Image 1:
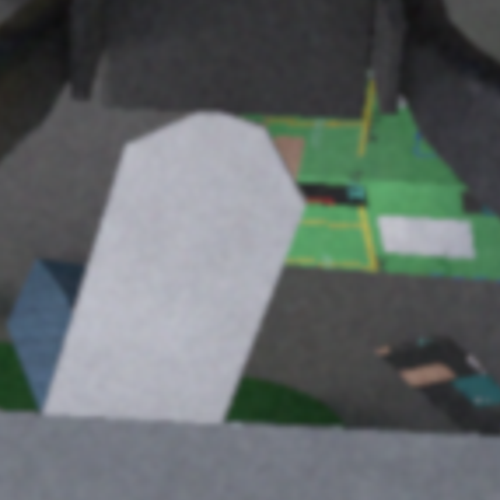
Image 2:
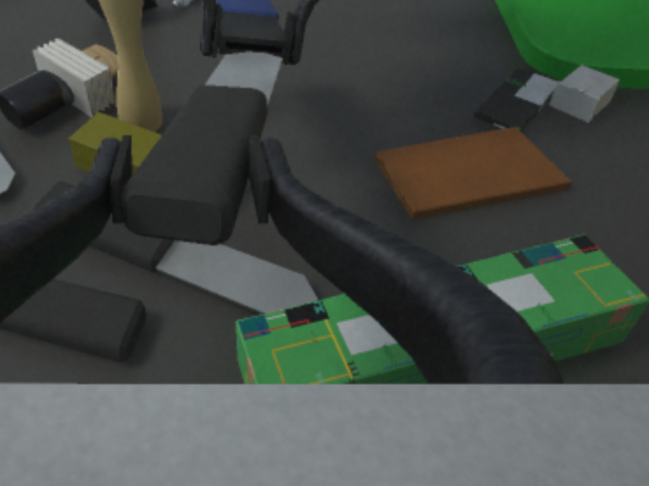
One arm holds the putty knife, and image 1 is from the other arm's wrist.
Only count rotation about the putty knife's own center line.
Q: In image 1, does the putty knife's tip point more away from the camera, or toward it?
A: Toward
